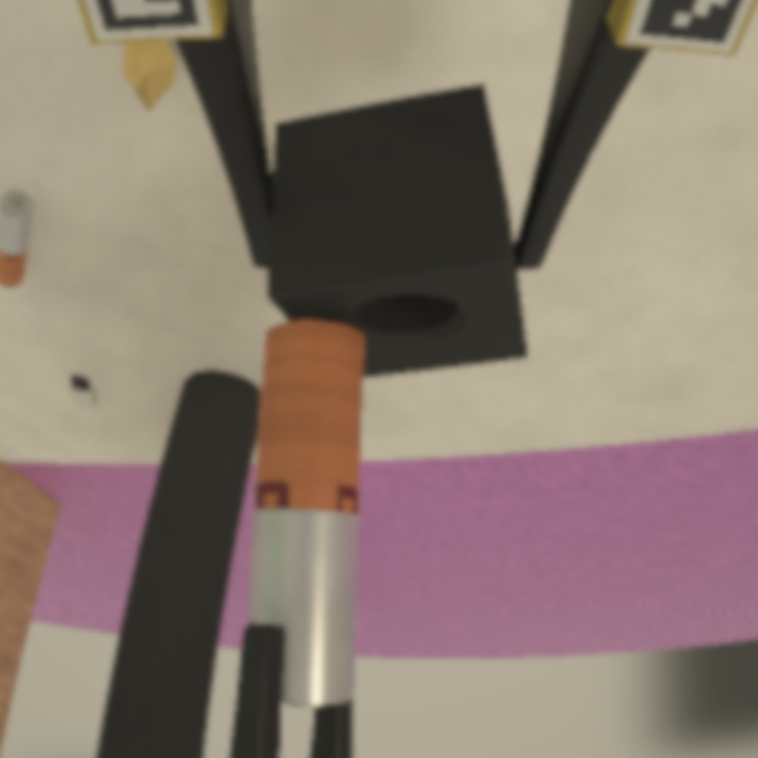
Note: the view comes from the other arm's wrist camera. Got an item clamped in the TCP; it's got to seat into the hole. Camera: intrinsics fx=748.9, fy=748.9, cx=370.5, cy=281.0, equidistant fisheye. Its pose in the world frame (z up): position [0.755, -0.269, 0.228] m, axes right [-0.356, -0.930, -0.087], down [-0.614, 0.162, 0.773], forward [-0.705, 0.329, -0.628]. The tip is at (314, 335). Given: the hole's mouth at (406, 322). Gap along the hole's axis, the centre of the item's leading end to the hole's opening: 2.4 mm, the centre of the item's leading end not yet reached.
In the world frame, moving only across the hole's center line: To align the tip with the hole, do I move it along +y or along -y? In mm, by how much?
-y, 15.7 mm
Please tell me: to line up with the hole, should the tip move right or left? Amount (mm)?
right, 16.9 mm
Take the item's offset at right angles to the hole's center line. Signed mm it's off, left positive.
16.9 mm
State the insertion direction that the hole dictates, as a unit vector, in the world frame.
[0.23, 0.03, -0.97]
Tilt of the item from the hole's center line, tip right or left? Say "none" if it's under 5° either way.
none
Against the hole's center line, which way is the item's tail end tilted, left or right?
left
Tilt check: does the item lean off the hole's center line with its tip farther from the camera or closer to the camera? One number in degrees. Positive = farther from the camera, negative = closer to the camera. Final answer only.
-5.1
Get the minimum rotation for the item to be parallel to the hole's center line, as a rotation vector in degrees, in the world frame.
[4, 4, 1]
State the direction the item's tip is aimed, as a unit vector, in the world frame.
[0.29, -0.05, -0.96]
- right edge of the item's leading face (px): (364, 337)
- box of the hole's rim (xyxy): [354, 299, 457, 342]
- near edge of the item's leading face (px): (311, 319)
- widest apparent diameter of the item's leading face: 99 px
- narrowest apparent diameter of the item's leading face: 31 px
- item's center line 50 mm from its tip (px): (302, 612)
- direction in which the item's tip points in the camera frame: [0.03, -0.92, 0.38]
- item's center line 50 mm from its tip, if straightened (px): (315, 612)
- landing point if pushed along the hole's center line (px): (314, 323)
